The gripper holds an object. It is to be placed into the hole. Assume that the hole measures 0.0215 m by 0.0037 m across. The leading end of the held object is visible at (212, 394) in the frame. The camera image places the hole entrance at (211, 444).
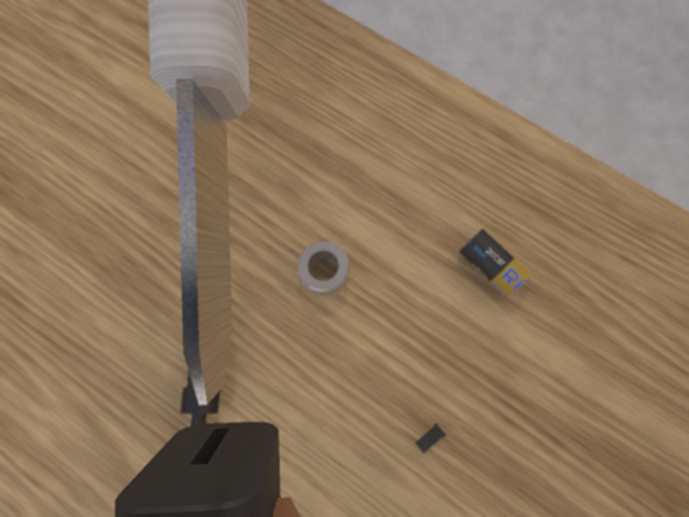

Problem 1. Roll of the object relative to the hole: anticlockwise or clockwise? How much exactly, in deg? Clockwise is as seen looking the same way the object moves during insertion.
0°
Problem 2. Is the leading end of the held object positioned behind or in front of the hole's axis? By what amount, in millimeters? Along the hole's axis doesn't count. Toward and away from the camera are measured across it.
In front, 39.8 mm
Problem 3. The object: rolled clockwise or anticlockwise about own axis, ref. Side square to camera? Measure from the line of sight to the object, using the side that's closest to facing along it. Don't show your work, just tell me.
Clockwise
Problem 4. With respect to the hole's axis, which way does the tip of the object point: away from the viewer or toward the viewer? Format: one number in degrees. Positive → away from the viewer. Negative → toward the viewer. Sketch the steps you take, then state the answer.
Tip at (212, 394)
50 mm back along its center line: (203, 56)
If it were straight, that would be at (203, 57)
The difference has a component of 0.3 px toward the viewer
At about 2.95 px/mm, that's 0.3 / 2.95 = 0.1 mm
Its rear end leans asin(0.1 / 50) = 0° that way
Final answer: 0
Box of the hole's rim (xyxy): [189, 427, 230, 464]
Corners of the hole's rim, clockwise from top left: (215, 428), (230, 427), (207, 464), (189, 464)
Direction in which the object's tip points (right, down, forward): [0.03, 1.00, -0.02]
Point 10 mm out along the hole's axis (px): (210, 400)
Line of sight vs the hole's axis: 71°
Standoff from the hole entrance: 21.4 mm
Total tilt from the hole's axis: 0°
